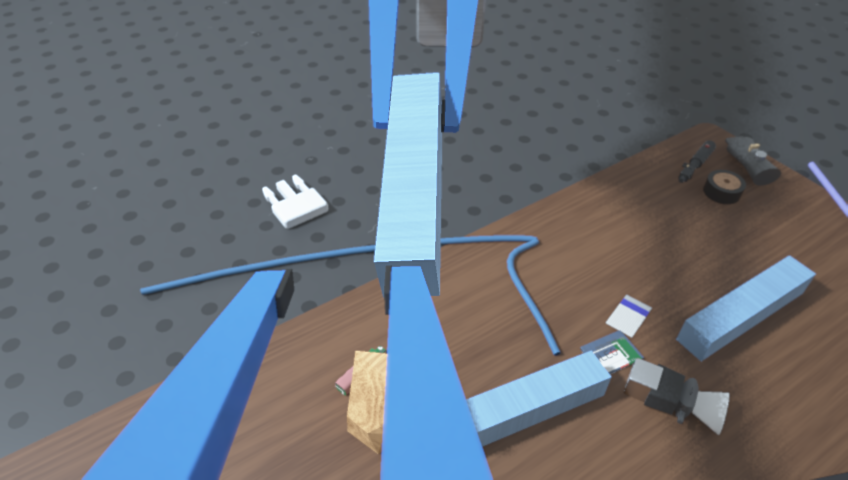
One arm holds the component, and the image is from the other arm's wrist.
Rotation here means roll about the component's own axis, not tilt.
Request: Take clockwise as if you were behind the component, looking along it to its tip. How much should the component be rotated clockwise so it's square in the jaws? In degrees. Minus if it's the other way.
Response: -8
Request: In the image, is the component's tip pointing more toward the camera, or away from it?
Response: toward
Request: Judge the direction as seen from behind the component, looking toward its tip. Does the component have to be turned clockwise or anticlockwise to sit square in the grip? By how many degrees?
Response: 8° anticlockwise
